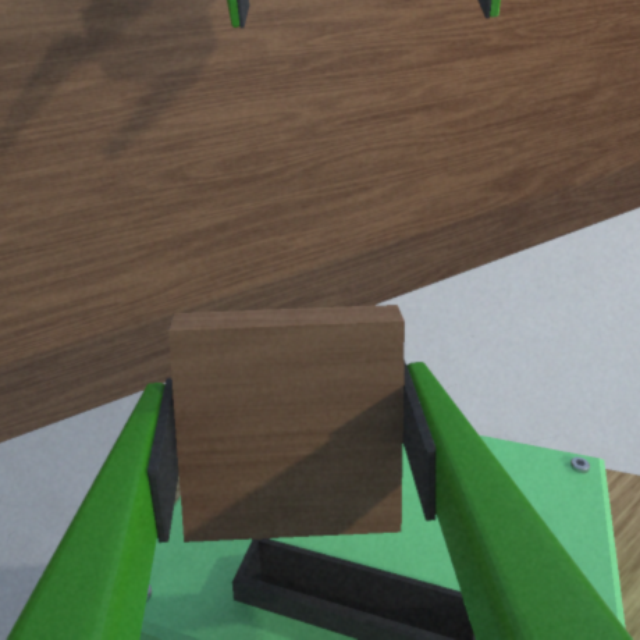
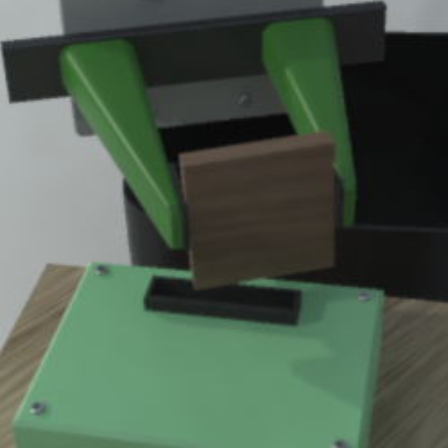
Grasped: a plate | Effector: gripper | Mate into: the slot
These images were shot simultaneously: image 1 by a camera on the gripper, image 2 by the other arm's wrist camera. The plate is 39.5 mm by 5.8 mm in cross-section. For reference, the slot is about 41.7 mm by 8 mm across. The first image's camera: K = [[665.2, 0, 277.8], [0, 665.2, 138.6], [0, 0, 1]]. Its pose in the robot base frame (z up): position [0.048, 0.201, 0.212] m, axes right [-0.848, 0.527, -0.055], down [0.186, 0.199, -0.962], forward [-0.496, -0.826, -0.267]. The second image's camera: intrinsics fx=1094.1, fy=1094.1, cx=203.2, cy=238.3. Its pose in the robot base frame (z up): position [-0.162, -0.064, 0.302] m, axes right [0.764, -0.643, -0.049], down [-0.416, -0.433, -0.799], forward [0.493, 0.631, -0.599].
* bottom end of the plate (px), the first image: [292, 525]
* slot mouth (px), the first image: [355, 588]
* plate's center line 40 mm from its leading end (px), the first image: [286, 329]
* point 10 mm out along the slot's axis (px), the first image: [354, 544]
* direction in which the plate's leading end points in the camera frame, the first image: [0.03, 0.97, 0.22]
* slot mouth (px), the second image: [222, 293]
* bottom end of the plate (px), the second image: [262, 272]
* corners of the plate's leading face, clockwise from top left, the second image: [191, 277], [328, 253], [333, 266], [195, 290]
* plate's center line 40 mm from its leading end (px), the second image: [257, 155]
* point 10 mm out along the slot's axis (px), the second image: [221, 266]
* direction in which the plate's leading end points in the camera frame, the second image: [0.07, 0.77, 0.64]
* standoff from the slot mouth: 9.8 mm
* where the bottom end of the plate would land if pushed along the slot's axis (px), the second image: [263, 298]
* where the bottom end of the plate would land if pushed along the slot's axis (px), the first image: [294, 567]

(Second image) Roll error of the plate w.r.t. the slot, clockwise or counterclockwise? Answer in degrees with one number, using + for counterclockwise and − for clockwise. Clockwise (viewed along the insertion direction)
22.3

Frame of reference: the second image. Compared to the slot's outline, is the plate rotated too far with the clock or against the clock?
against

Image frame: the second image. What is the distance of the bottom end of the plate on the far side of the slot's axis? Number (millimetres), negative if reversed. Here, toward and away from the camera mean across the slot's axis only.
-3.1

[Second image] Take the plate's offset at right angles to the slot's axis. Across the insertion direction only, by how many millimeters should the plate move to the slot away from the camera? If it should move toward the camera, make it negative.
+3.1 mm

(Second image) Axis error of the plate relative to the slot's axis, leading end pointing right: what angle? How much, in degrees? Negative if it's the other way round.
1.1

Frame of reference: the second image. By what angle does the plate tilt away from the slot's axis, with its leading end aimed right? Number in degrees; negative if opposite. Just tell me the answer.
1.1

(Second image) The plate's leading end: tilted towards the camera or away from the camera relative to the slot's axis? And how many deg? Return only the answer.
away, 2.8°

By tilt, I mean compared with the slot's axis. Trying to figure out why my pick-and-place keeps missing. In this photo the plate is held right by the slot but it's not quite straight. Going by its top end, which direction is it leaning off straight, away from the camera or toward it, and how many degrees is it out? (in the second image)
Toward the camera, 2.8°

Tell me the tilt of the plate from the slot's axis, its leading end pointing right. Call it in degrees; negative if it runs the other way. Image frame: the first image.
-1.5

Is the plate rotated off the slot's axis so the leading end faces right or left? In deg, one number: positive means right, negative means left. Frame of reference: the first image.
-1.5
